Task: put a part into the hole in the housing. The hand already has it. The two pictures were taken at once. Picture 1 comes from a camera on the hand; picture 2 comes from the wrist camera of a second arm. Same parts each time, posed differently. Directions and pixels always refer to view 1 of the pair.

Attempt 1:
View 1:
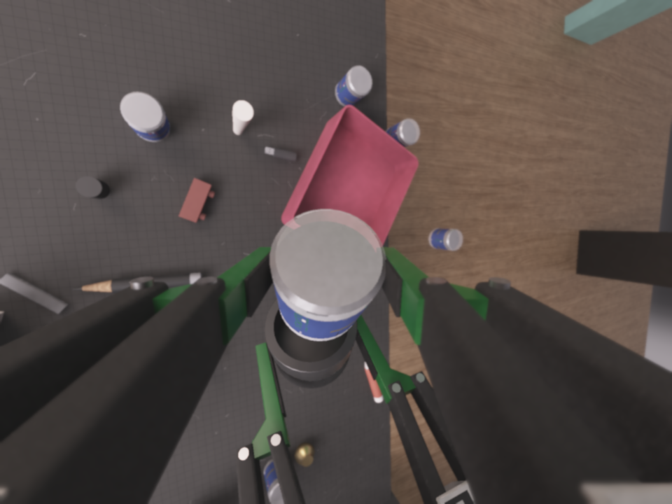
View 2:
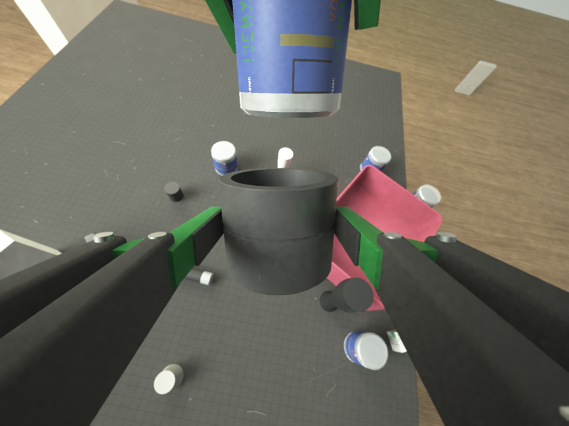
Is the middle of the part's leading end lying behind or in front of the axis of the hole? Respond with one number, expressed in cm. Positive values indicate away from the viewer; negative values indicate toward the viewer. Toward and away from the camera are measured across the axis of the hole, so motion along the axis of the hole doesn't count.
0.14
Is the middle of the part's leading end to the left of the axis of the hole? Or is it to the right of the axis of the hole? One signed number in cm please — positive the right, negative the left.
0.47
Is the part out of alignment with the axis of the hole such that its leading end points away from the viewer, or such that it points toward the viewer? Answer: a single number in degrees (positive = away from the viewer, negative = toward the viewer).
9
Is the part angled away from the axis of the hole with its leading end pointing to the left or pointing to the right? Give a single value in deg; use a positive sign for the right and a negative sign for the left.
-3
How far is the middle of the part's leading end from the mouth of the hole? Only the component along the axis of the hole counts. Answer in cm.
2.66 cm

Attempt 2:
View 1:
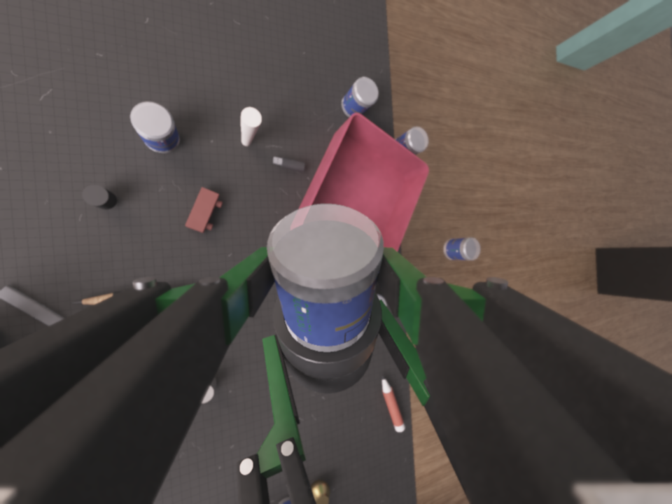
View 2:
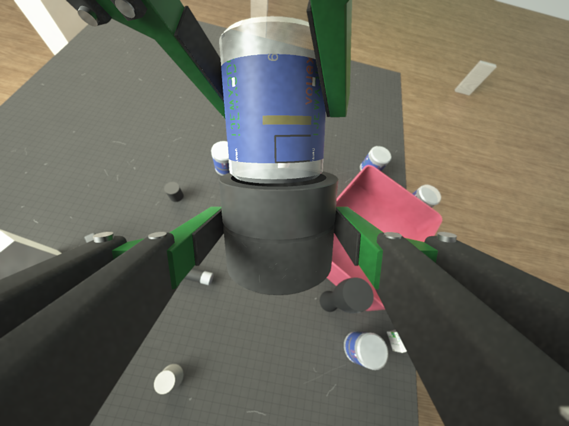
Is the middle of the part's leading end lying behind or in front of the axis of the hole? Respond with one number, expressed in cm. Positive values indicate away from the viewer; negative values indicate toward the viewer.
-0.27
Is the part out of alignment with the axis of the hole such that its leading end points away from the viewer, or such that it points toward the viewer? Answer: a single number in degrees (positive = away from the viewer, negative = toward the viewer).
0
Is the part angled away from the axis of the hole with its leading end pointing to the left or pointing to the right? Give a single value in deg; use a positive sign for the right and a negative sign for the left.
0
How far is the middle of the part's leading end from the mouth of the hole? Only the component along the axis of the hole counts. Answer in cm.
0.10 cm

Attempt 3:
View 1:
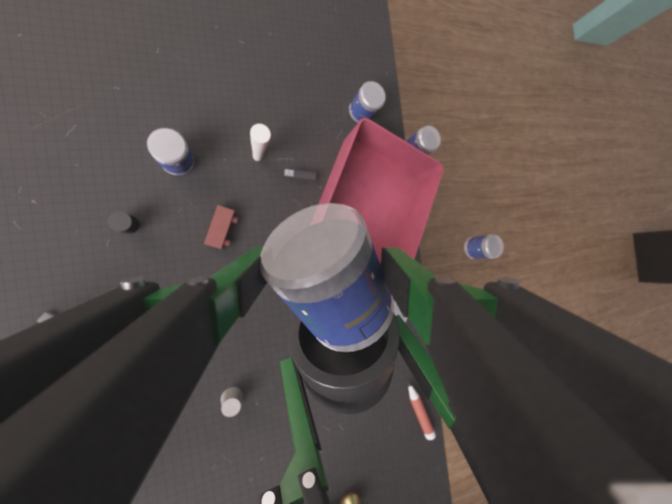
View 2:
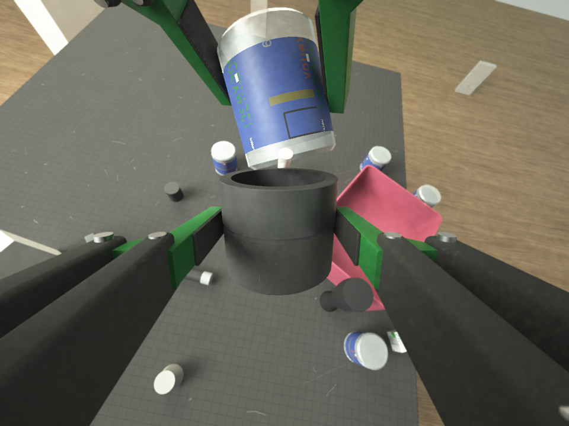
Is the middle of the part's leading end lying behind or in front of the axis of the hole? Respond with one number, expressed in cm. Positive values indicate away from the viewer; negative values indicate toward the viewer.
0.48
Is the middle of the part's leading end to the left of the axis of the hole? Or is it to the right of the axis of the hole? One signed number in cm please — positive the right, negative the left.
0.51
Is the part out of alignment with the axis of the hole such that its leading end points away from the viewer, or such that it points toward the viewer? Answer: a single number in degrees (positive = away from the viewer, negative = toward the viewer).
-2
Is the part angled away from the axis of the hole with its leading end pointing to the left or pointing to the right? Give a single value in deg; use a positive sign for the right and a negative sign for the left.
15
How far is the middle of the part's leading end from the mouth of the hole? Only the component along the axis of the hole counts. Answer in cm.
0.67 cm
